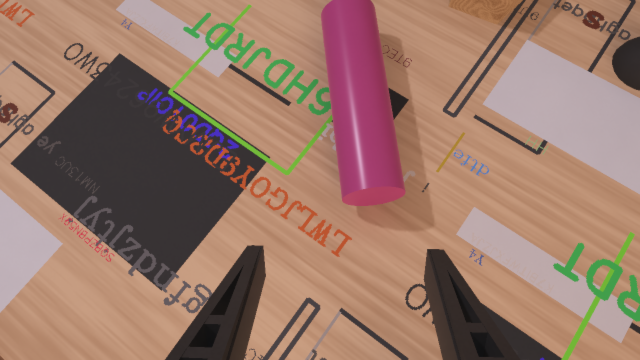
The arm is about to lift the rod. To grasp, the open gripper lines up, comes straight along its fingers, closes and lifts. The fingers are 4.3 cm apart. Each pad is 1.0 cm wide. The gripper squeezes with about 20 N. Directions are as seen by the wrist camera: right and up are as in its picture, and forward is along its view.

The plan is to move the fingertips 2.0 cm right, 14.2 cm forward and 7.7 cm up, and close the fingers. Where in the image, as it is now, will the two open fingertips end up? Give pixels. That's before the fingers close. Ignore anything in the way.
(328, 86) and (401, 86)

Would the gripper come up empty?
Yes
